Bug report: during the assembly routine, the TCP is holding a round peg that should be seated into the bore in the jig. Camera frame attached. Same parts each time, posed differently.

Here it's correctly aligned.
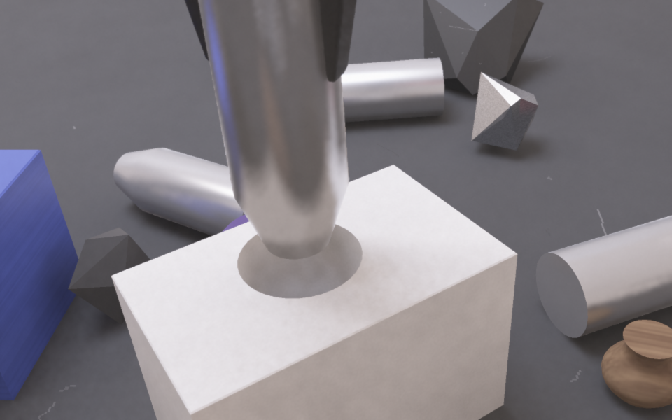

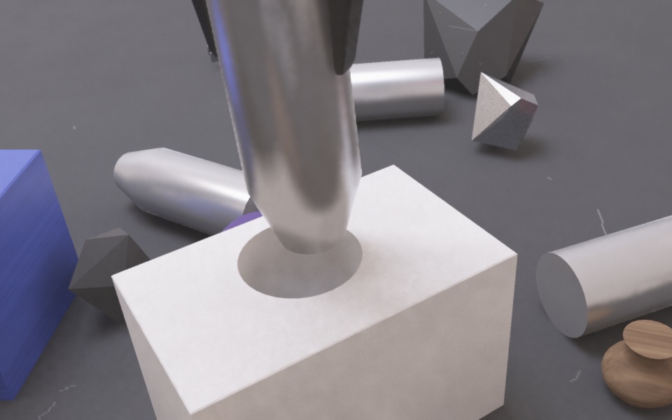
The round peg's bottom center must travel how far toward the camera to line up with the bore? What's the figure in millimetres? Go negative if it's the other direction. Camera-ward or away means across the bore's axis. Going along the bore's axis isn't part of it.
0.3
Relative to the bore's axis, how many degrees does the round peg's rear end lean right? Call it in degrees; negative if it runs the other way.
-2.5
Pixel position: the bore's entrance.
(299, 256)
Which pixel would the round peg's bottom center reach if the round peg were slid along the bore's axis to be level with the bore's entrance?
(315, 253)
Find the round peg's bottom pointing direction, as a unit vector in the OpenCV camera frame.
[0.12, 0.83, 0.55]

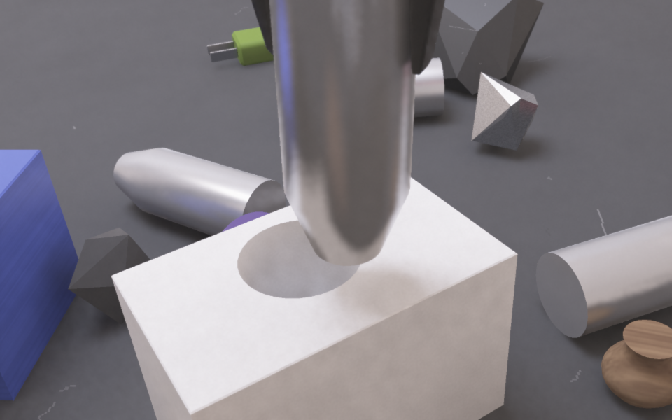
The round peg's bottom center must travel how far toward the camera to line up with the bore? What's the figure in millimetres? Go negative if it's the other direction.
-13.7
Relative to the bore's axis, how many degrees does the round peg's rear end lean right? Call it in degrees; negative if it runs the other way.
2.6
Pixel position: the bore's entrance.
(299, 256)
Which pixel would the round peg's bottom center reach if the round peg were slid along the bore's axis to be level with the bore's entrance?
(350, 282)
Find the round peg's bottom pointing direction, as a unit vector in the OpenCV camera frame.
[0.02, 0.80, 0.60]
